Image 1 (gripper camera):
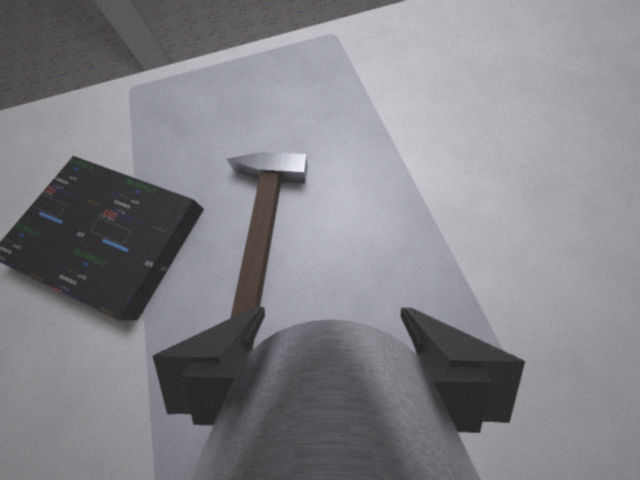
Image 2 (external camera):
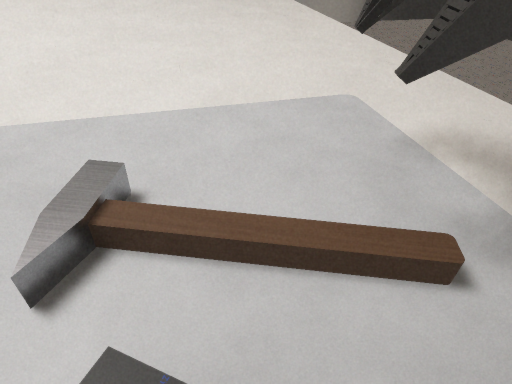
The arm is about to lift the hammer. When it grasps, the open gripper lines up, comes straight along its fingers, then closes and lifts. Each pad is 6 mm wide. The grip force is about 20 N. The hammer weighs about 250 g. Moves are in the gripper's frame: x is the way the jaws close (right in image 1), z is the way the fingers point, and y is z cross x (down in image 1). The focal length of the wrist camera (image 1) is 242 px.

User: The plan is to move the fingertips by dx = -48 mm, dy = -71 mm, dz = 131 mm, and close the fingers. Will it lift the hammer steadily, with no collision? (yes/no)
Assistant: yes
